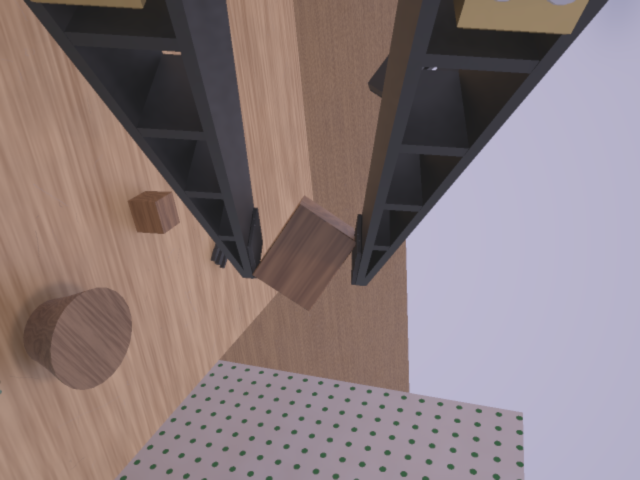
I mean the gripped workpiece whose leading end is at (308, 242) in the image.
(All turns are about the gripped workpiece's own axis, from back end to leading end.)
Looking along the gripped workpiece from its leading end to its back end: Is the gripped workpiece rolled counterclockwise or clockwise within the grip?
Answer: Counterclockwise
